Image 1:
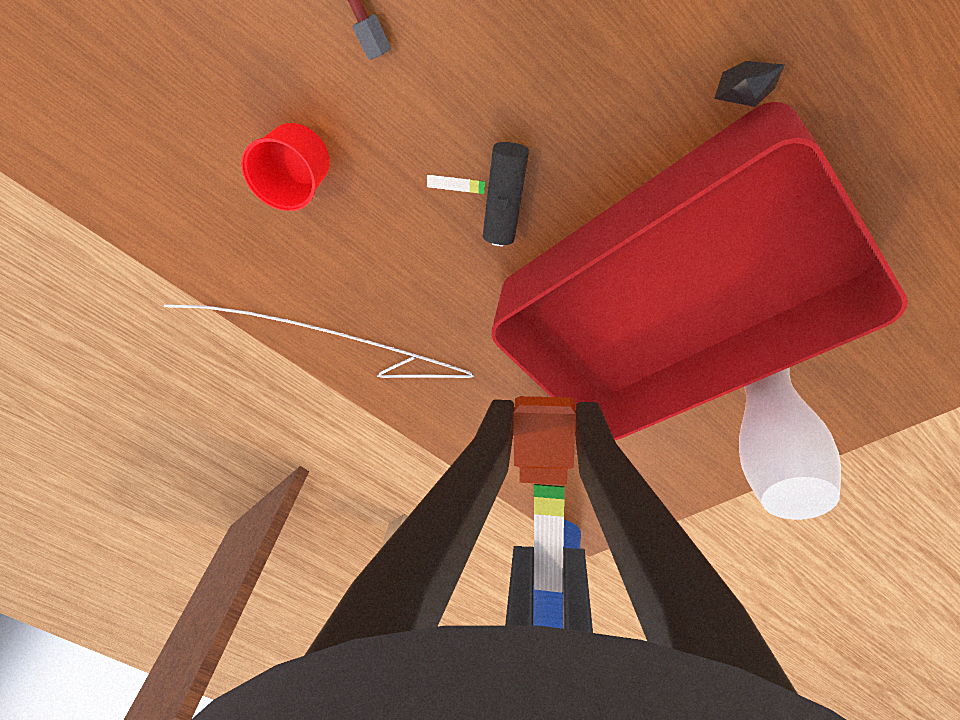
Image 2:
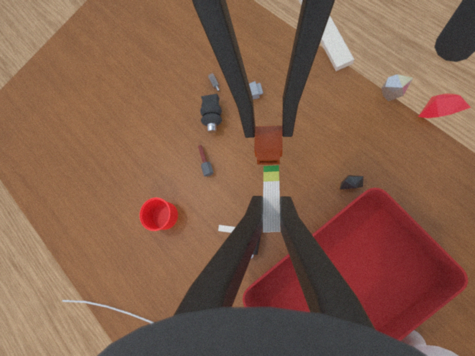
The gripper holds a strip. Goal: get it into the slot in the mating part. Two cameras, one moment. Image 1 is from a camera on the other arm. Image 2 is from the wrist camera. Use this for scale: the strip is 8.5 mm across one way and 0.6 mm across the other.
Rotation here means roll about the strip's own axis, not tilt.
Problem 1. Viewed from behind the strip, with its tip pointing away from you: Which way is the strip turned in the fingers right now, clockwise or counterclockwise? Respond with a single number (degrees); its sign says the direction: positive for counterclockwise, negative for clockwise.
5.9

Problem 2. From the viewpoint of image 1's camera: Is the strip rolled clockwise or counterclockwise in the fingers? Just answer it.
clockwise
